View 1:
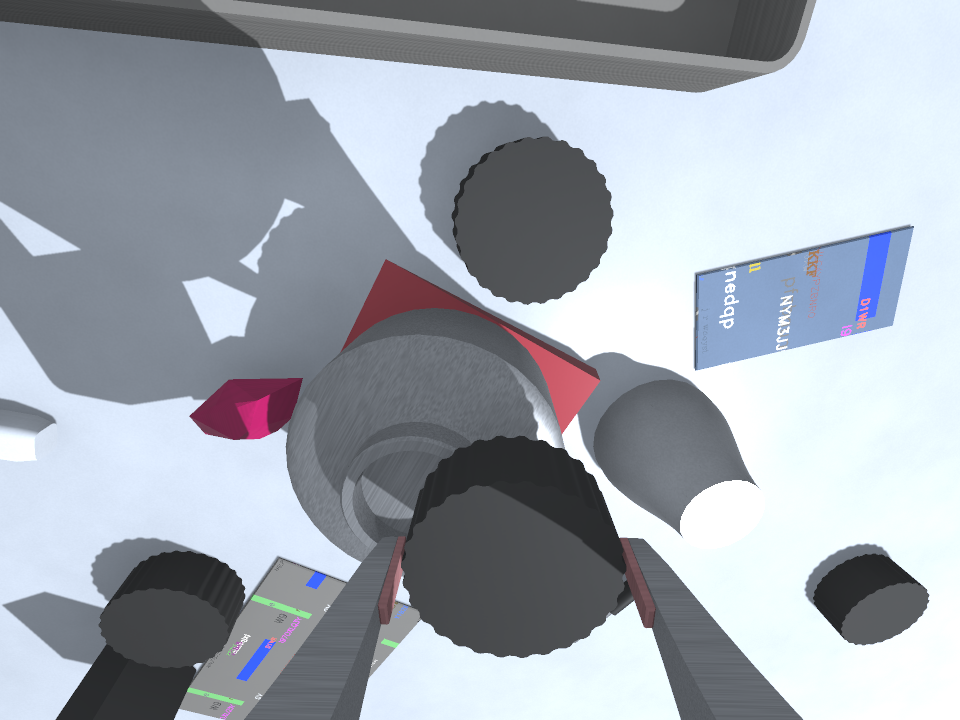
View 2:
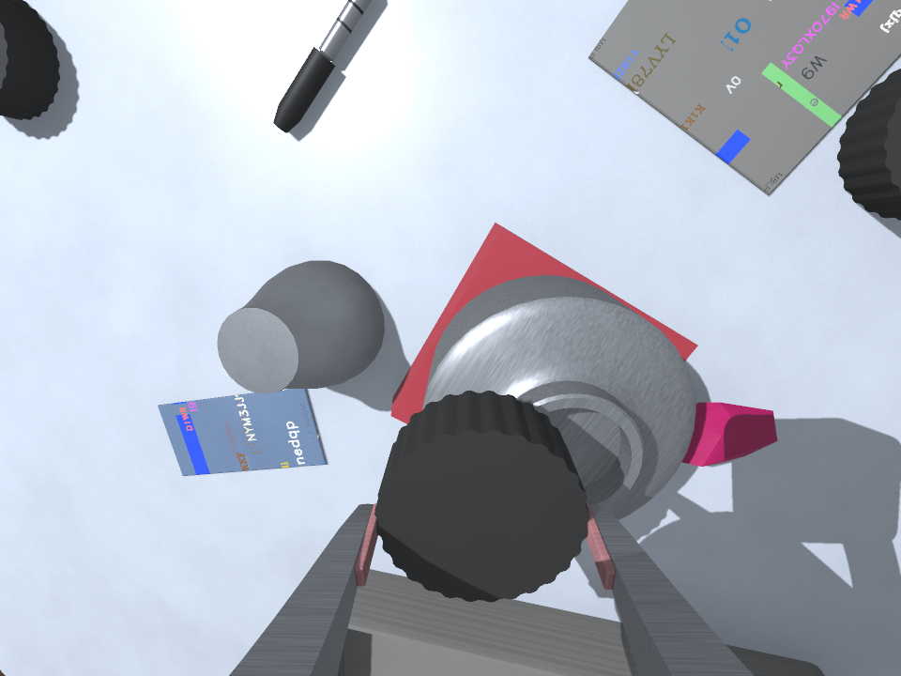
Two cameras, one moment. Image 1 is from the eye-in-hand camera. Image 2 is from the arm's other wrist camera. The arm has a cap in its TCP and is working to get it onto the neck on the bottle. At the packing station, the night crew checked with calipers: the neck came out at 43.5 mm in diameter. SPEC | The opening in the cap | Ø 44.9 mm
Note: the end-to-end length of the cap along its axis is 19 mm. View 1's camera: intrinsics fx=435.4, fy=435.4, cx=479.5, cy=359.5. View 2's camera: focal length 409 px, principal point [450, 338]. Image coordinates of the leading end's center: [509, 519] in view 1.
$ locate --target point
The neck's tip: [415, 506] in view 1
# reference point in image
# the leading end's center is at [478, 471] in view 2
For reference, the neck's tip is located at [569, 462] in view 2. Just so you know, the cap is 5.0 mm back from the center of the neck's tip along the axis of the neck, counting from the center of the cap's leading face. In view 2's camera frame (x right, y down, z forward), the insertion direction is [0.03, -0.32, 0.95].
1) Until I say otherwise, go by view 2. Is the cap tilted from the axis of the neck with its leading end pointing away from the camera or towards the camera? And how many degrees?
0 degrees
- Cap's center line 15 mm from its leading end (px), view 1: [511, 561]
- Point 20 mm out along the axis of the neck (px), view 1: [400, 559]
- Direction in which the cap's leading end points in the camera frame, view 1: [0.03, -0.32, 0.95]
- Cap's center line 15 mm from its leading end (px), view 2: [480, 509]
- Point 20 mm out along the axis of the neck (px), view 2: [588, 511]
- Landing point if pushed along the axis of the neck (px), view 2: [478, 461]
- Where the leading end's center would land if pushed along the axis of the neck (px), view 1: [509, 507]
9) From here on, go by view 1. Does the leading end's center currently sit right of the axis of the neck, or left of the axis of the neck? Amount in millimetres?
Right, 26.3 mm
